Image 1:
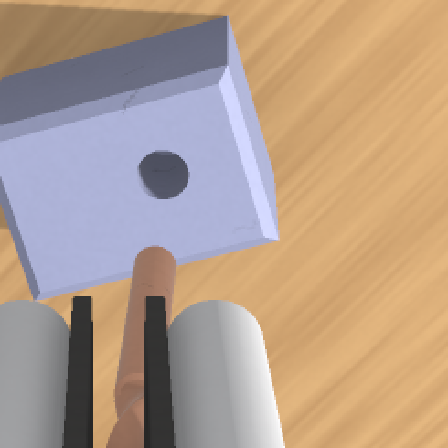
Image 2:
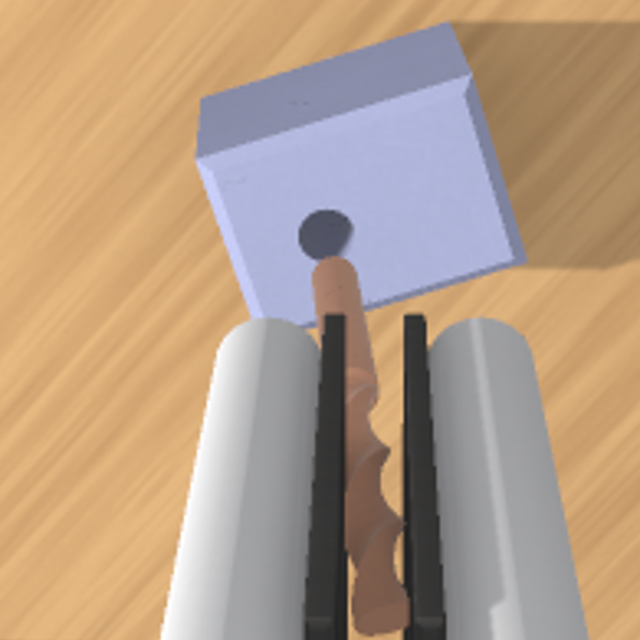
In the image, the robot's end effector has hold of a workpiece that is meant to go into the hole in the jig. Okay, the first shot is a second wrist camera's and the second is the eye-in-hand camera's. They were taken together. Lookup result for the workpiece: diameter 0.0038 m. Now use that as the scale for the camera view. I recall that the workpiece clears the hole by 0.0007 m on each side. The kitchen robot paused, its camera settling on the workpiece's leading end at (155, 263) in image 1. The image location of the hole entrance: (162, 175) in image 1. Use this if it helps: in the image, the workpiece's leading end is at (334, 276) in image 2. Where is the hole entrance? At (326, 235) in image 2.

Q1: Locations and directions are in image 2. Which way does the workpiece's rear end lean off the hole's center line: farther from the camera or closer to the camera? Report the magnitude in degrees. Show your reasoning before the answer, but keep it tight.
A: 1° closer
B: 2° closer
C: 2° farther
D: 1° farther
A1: If it were straight, the workpiece would be seen about 23° from end-on
It's seen about 21° from end-on
Its rear end leans 23 - 21 = 2° closer to the camera, so its leading end points farther from the camera
So: B

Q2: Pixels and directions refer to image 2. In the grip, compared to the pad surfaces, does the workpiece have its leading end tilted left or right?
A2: left

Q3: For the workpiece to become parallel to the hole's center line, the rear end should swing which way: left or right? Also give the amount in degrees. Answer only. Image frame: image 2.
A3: 1° left

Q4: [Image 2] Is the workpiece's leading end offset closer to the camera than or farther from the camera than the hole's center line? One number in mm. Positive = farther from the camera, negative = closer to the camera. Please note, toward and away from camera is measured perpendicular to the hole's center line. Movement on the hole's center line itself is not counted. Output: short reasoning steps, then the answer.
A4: Image 2: leading end at (334, 276), hole at (326, 235)
Image 1: leading end at (155, 263), hole at (162, 175)
Let g be the gap along the axis, d the offset away from image 2's camera, and s the offset to the right in image 2
s ≈ 0.3 mm
In image 2 it looks 3.4 mm out along the axis: 0.37 g + 0.93 d = 3.4
In image 1 it looks 8.1 mm out along the axis: 0.35 g - 0.92 d + 0.18 s = 8.1
Solving: g = 15.9 mm, d = -2.7 mm
So: -2.7
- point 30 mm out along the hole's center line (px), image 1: (148, 301)
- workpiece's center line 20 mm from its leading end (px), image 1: (141, 373)
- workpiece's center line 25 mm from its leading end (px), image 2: (354, 403)
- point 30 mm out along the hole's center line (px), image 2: (342, 380)
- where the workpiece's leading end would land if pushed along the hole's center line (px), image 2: (326, 208)
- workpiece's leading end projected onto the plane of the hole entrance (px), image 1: (162, 199)

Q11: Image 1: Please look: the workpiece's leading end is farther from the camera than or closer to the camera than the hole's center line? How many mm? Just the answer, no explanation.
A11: 2.7 mm farther

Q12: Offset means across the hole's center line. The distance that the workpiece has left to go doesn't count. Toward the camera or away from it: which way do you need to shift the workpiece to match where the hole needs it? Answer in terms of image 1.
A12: Toward
